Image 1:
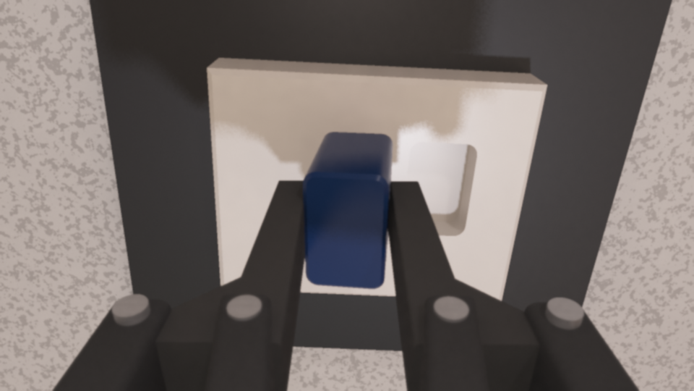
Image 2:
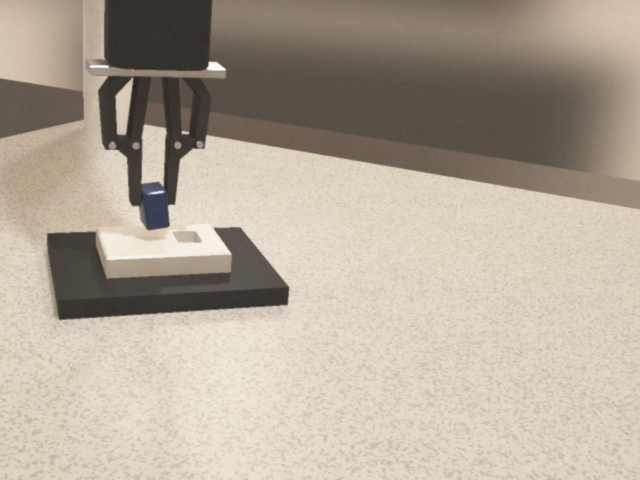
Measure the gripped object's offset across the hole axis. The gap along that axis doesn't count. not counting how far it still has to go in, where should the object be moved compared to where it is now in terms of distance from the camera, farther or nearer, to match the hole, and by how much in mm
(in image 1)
farther, 10.9 mm
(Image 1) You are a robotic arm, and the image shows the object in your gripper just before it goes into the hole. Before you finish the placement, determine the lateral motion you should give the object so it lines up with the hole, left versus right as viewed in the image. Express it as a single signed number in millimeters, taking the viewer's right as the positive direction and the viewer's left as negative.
+19.2 mm
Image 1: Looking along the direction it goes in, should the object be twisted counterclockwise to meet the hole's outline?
No.
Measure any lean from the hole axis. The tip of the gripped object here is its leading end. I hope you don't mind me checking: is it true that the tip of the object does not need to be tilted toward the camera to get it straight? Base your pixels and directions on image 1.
No
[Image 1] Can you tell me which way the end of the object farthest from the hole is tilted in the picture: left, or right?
Left
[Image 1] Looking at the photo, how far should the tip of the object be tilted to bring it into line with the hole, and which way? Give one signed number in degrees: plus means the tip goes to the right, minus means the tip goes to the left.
-6°
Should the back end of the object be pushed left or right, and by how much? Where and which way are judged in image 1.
Right, 6°
